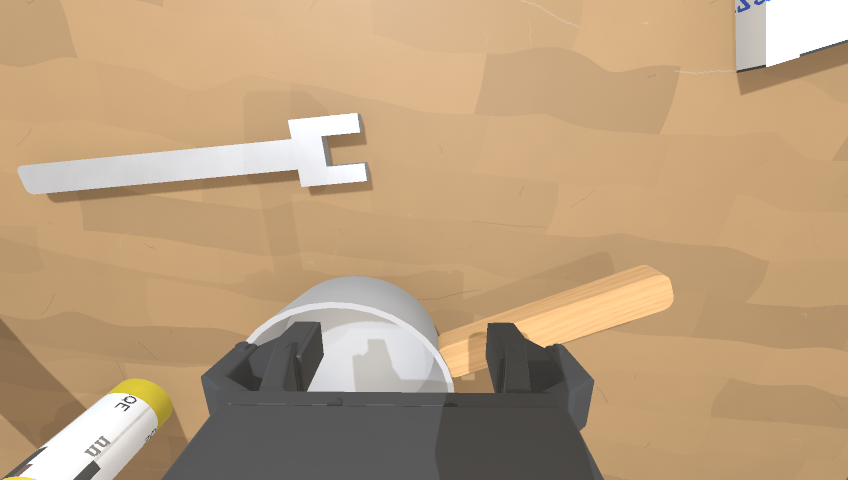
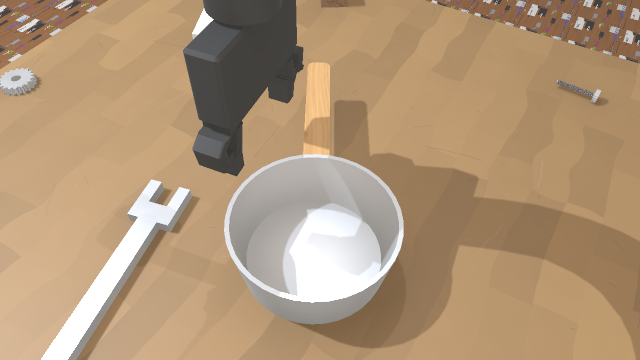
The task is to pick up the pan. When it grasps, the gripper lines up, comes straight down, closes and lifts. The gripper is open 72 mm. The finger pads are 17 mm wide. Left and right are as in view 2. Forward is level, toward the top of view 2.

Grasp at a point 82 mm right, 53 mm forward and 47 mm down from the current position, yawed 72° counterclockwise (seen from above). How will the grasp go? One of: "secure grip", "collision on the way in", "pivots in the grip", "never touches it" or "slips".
collision on the way in
